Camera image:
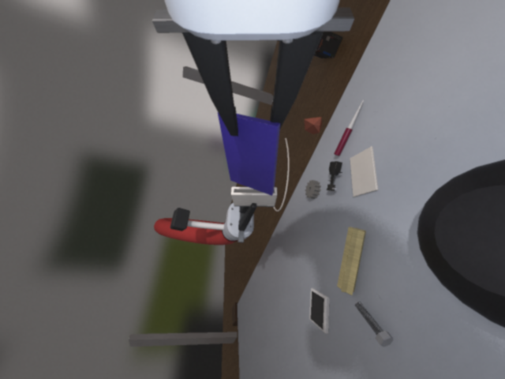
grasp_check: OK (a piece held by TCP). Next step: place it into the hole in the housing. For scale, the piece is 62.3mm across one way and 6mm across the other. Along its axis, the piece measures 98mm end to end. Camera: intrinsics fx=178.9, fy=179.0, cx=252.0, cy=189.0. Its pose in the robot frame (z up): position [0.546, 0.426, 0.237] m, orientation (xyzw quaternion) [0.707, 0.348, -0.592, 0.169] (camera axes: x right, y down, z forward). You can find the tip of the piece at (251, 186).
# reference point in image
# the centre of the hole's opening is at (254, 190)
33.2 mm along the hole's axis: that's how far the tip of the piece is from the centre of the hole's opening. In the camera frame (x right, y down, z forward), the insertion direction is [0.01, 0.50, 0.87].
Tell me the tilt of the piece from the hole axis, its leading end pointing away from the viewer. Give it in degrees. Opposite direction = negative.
-9.6
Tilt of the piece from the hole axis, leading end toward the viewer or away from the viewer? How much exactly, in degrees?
9.6 degrees toward
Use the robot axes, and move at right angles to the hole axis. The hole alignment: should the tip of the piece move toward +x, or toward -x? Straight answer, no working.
-x
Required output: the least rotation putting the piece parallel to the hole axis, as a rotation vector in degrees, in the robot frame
[-1, 3, -9]
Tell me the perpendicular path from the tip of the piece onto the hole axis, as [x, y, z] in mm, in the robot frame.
[-11.2, 4.5, -3.0]
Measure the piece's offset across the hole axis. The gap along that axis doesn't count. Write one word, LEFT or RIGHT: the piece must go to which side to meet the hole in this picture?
RIGHT
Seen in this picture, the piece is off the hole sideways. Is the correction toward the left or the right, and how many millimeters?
Toward the right, 3.8 mm
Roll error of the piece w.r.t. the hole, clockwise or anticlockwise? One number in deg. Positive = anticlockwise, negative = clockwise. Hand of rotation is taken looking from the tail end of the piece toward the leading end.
-25.7
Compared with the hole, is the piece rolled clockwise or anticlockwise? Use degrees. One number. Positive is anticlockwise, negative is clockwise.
-25.7
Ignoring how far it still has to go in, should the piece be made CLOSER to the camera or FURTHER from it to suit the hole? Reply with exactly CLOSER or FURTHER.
FURTHER
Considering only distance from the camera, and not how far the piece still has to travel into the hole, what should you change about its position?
Move it farther from the camera
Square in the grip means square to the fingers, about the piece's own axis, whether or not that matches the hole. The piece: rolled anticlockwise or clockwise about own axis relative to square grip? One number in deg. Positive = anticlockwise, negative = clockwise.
-25.9
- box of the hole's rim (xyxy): [233, 188, 274, 192]
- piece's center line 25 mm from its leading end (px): (250, 173)
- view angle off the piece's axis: 40.3 degrees
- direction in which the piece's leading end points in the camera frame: [0.03, 0.63, 0.77]
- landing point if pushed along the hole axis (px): (251, 197)
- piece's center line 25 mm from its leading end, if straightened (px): (251, 176)
